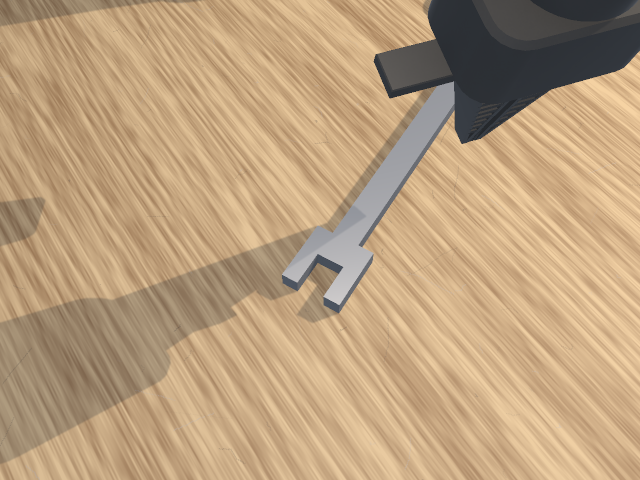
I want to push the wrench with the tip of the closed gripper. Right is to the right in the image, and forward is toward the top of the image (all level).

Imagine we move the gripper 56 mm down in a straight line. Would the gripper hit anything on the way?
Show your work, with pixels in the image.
Path of the gripper's tip: [467, 133] to [450, 196]
Height above the table: 51 mm to -5 mm
After 51 mm, a finger hits the table at [462, 196].
Answer: Yes
